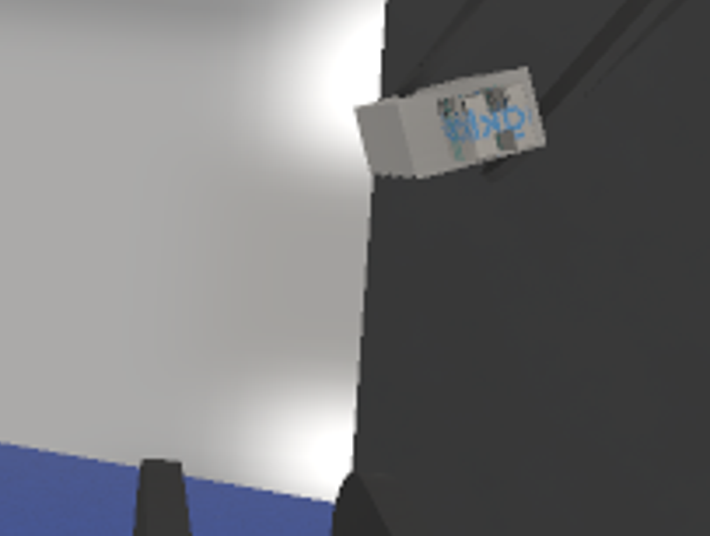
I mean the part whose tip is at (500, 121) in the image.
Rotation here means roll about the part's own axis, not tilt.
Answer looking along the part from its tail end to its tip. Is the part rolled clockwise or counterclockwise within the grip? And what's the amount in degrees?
Counterclockwise, 32°

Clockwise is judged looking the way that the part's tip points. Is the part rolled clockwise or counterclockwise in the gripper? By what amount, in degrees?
Counterclockwise, 32°

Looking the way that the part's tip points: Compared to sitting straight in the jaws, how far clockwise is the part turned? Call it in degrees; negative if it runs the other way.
-32

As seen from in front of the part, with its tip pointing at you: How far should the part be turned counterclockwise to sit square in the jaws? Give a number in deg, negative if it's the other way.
32
